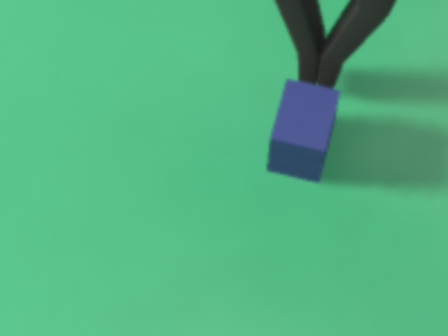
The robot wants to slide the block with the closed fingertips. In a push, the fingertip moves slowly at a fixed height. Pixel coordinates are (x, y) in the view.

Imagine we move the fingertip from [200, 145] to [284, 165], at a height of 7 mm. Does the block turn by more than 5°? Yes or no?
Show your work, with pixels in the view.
In the view, it goes mostly right.
The center of mass is at [302, 131]. Projected to the push's height, it's at [301, 139].
The push's line passes below the center of mass.
Pushing right, below the center of mass, turns it counterclockwise.
Answer: Yes
